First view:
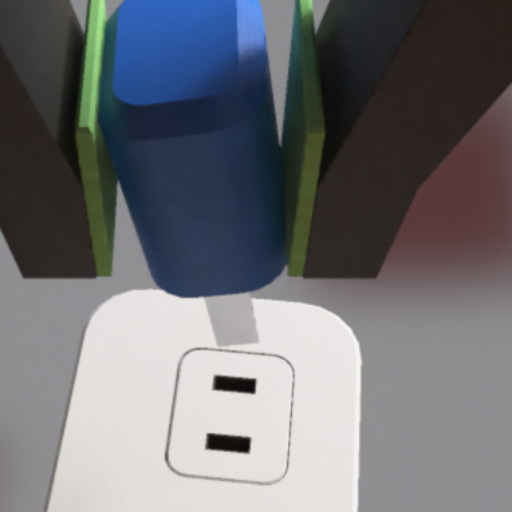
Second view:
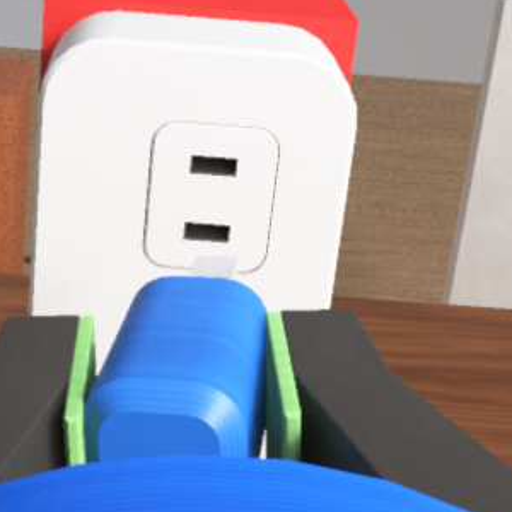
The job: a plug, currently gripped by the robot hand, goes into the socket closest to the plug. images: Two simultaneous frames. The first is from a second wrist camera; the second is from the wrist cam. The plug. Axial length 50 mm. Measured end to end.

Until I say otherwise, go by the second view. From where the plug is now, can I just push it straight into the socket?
No. Tilt the plug's back end 9° to the right, pivoting on its tip. Twist it 6° clockwise, as seen from its back end. Shift the plug 1.8 mm toward the viewer. Then guide it straight in.
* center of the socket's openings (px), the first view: [231, 413]
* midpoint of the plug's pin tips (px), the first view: [237, 308]
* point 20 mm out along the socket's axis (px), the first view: [234, 356]
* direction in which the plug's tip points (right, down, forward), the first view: [0.17, 0.54, 0.83]
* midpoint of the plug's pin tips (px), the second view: [218, 298]
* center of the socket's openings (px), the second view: [210, 199]
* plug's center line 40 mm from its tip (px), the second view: [175, 440]
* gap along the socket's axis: 36.8 mm
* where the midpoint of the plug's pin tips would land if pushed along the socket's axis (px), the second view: [209, 208]
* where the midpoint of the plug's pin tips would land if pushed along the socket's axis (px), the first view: [230, 421]
